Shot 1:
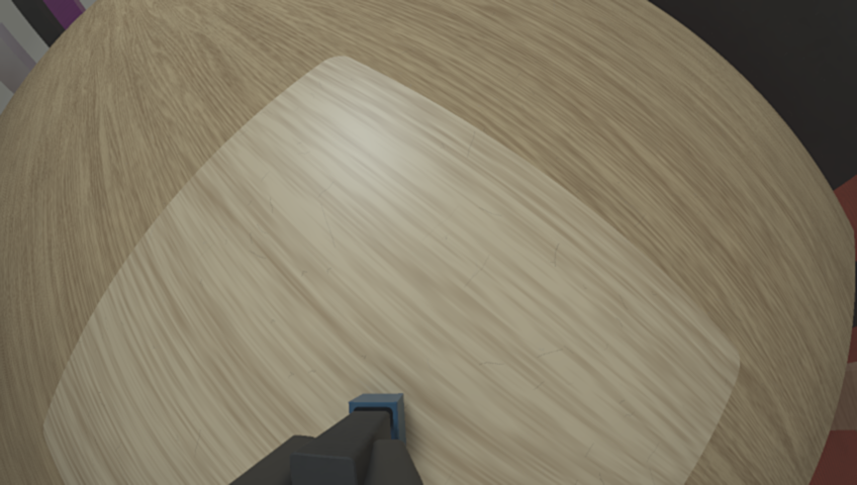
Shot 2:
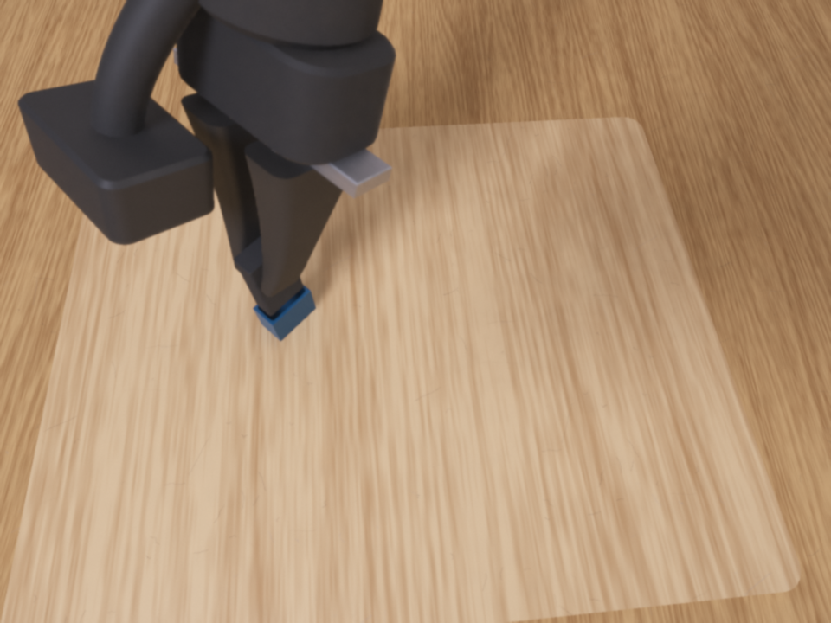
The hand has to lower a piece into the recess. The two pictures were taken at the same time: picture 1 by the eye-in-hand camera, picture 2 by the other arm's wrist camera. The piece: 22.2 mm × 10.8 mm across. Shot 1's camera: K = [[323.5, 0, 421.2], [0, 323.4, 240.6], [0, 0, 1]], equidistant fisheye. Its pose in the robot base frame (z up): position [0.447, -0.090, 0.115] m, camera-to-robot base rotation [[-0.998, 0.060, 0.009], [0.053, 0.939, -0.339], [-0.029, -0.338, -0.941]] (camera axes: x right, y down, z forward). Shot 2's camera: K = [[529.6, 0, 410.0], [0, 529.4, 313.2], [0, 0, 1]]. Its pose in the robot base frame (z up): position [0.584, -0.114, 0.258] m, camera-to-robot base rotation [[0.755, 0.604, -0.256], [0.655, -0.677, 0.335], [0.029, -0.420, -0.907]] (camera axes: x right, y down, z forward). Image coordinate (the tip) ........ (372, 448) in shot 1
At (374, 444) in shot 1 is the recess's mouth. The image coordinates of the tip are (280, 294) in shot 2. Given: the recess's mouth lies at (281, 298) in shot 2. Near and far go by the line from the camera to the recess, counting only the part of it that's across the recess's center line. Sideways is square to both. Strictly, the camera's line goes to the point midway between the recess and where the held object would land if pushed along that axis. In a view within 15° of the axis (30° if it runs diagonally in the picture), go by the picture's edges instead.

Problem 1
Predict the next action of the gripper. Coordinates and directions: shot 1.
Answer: It's lined up and straight, so slide it straight in.
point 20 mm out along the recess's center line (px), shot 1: (360, 466)
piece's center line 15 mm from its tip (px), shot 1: (361, 466)
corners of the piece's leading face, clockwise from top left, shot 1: (350, 410), (389, 411), (394, 484), (356, 483)
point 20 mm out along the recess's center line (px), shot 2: (273, 279)
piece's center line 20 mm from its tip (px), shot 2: (271, 274)
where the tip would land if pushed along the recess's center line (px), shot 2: (281, 298)
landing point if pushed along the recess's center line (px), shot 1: (374, 444)
